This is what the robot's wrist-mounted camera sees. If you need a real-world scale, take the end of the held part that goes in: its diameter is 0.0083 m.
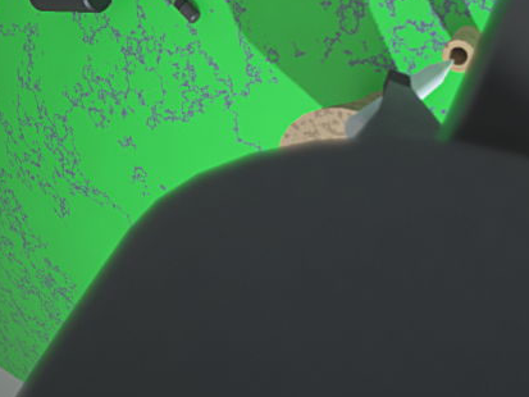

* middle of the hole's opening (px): [458, 56]
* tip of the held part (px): [452, 60]
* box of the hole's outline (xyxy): [448, 46, 467, 65]
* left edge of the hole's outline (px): [448, 55]
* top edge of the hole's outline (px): [458, 46]
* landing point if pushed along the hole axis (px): [453, 58]
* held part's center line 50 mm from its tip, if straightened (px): [425, 99]
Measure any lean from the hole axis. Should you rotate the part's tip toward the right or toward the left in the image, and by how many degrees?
Toward the left, 4°
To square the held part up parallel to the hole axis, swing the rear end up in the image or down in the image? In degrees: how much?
down, 4°
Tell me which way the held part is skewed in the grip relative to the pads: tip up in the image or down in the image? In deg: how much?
up, 2°
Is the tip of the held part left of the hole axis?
yes
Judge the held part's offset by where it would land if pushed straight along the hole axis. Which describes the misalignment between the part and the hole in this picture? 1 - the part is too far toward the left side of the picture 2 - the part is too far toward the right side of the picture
1
